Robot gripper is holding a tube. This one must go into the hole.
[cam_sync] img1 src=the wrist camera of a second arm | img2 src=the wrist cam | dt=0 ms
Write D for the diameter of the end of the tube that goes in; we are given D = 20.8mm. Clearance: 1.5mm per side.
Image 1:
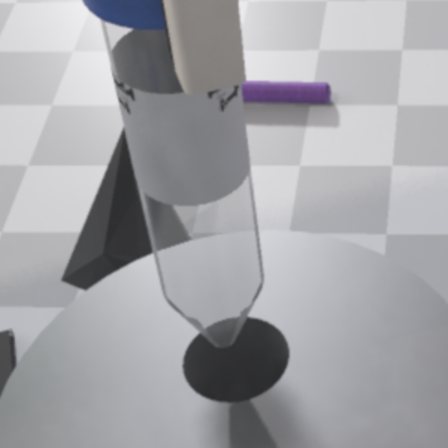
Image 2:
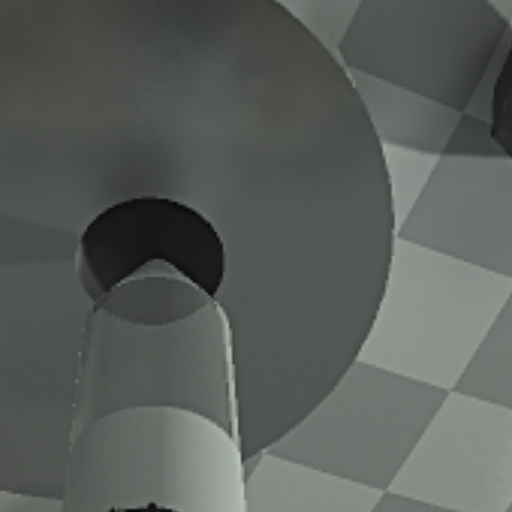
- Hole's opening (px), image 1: (236, 358)
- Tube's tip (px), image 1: (223, 338)
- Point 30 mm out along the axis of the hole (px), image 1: (211, 268)
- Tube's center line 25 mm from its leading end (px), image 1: (209, 259)
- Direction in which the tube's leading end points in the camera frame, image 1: [-0.02, 0.67, 0.74]
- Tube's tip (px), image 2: (157, 273)
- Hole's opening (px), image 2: (150, 262)
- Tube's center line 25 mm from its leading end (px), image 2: (156, 360)
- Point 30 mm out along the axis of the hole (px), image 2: (148, 354)
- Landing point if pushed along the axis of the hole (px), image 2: (157, 255)
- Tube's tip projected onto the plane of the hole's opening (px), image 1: (228, 356)
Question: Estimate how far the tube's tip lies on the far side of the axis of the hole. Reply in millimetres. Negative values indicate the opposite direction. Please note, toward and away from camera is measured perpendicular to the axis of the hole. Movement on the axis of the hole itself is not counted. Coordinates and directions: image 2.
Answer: -1.5
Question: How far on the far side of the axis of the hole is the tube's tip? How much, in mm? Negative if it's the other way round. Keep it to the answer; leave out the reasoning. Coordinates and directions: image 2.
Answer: -1.5
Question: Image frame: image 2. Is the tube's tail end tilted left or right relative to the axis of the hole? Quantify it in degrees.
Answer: 0°
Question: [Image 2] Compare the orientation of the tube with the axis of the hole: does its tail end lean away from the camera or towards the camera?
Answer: Away
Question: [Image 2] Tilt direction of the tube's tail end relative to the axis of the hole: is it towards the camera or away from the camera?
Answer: Away
